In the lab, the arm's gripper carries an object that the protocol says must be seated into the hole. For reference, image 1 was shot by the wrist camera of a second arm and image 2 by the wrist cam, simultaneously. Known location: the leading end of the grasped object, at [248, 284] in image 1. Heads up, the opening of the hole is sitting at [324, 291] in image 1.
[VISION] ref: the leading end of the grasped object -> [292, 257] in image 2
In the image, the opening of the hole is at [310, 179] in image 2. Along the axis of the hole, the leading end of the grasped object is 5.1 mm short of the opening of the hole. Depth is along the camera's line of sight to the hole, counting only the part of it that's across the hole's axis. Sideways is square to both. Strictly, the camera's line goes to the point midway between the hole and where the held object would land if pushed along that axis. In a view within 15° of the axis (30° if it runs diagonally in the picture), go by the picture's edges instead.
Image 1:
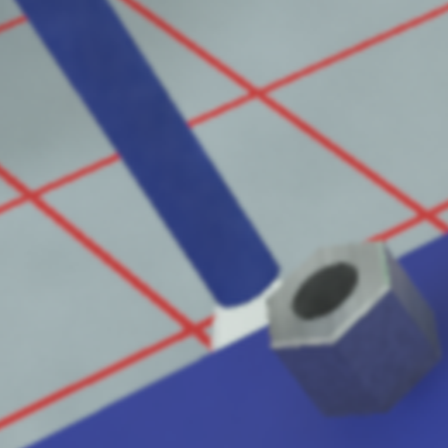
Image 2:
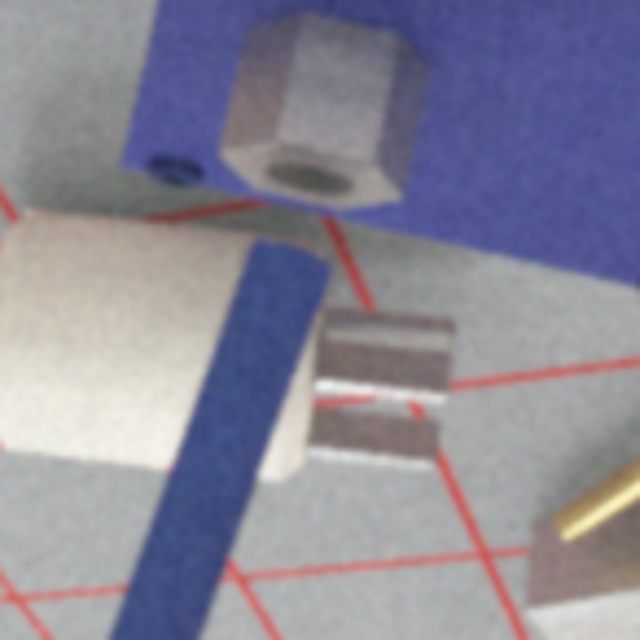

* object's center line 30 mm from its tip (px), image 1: [84, 34]
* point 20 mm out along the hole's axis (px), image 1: [217, 145]
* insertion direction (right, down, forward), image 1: [0.48, 0.61, 0.63]
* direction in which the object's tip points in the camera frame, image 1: [0.47, 0.70, 0.54]
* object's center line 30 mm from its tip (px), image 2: [169, 597]
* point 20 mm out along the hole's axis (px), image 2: [256, 421]
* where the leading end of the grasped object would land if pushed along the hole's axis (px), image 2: [305, 199]
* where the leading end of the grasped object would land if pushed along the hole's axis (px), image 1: [274, 319]
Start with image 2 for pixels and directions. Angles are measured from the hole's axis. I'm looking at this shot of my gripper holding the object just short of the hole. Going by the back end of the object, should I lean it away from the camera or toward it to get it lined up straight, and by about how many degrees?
Away from the camera, 2°
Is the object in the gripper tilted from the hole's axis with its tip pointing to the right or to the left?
right
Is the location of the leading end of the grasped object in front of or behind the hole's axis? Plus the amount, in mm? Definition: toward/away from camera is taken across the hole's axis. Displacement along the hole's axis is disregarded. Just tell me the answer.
behind, 5.7 mm
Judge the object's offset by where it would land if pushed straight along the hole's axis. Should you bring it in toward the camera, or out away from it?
In toward the camera
